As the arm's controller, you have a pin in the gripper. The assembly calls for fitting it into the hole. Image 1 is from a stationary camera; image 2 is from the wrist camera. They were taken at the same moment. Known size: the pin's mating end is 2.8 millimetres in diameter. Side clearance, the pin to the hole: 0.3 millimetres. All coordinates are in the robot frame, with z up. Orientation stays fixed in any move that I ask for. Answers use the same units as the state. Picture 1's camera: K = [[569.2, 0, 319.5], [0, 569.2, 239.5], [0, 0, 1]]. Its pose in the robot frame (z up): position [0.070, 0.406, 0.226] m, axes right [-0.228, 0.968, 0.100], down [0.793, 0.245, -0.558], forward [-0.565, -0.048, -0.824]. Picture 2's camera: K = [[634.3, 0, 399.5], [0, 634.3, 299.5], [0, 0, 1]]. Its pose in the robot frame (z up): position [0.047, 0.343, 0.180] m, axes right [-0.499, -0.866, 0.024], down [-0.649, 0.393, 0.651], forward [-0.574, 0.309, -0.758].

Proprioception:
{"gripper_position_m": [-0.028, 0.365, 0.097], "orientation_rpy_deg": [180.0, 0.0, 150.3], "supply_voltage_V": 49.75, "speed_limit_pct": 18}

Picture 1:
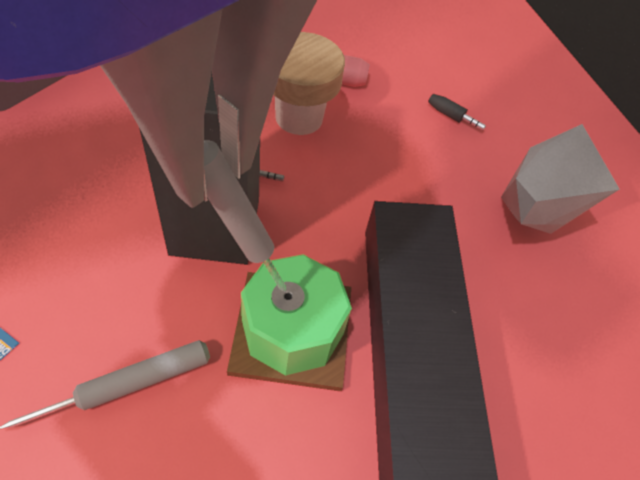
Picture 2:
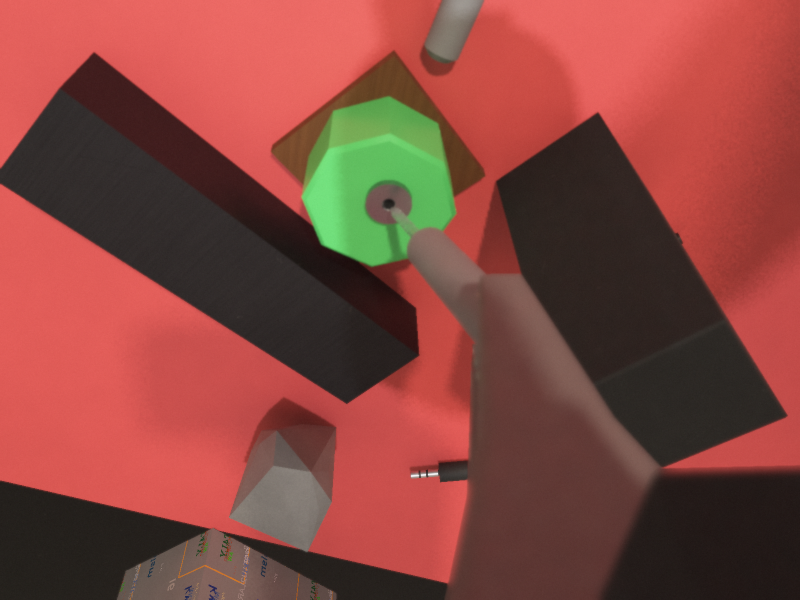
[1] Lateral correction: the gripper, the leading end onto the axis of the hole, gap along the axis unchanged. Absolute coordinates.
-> [-0.028, 0.366, 0.097]
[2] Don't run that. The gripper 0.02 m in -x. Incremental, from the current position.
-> [-0.020, 0.000, 0.000]
